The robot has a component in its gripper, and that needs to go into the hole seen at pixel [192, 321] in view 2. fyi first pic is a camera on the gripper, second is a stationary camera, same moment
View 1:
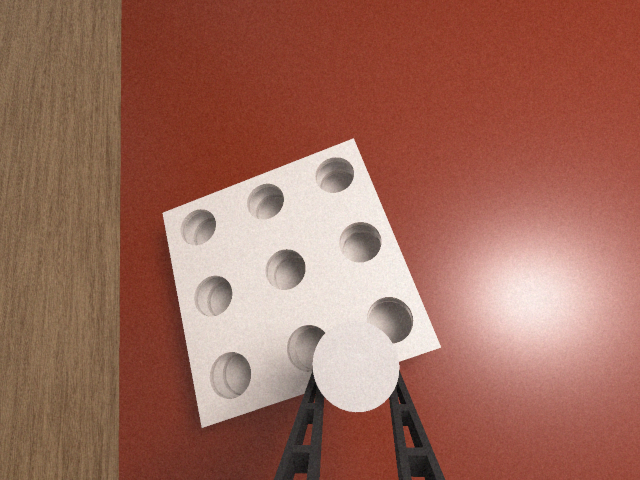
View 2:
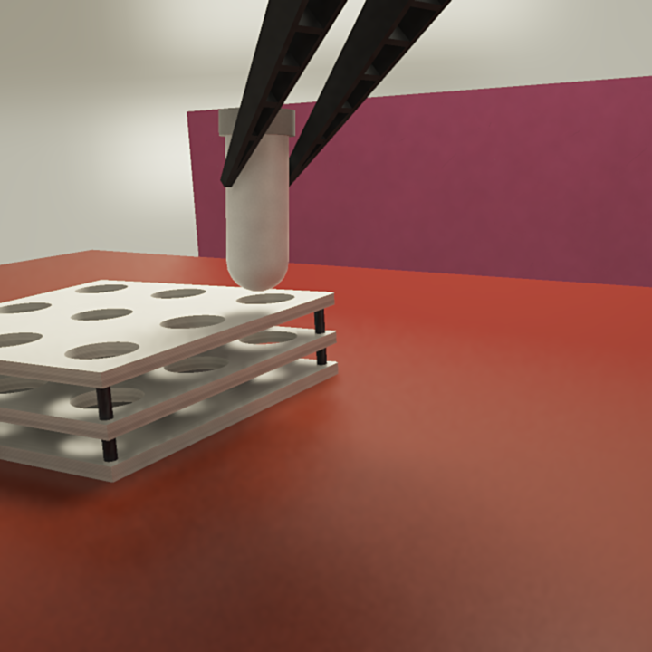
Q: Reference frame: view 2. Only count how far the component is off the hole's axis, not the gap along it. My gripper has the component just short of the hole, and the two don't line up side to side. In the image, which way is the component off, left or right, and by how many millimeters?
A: Right, 28.5 mm
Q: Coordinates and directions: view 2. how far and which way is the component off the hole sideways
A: 28.5 mm right
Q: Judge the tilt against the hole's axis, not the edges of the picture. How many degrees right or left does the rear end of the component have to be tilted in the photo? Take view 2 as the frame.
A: 4° left.
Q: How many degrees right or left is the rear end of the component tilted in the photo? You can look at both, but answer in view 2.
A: 4° right.
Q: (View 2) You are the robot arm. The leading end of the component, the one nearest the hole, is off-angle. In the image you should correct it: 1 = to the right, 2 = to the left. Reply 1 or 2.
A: 1
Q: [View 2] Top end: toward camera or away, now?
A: away
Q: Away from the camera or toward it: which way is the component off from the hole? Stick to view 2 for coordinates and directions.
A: away
